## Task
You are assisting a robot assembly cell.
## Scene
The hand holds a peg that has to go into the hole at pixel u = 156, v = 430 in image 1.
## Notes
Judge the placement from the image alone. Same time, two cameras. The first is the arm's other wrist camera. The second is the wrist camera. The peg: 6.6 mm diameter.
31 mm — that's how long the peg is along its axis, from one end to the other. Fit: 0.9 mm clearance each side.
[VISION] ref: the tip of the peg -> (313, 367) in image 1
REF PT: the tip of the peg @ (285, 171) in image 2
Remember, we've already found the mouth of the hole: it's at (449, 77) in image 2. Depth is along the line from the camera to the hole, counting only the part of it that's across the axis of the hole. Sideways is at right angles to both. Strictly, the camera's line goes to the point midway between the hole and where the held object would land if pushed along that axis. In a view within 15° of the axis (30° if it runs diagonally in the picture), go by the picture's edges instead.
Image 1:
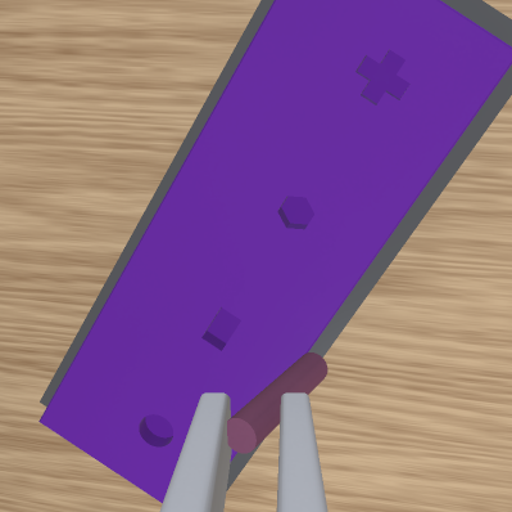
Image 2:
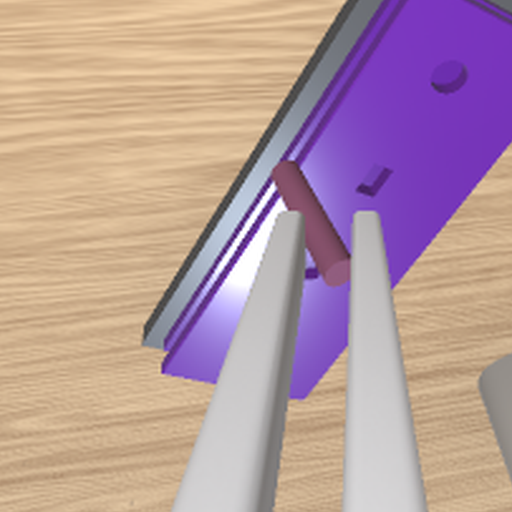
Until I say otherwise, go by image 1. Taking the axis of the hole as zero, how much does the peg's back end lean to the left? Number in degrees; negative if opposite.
14
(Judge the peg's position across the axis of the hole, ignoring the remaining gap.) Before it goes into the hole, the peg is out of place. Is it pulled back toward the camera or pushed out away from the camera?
Pulled back
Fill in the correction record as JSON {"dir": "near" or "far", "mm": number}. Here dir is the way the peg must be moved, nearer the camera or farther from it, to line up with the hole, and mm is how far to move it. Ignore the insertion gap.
{"dir": "far", "mm": 34.9}
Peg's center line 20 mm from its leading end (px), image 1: (269, 407)
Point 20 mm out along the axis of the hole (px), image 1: (119, 483)
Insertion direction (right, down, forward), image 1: [0.18, -0.26, 0.95]
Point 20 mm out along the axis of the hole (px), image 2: (479, 130)
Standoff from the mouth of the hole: 1.0 mm
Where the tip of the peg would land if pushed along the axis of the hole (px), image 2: (284, 169)
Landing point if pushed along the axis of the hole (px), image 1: (314, 364)
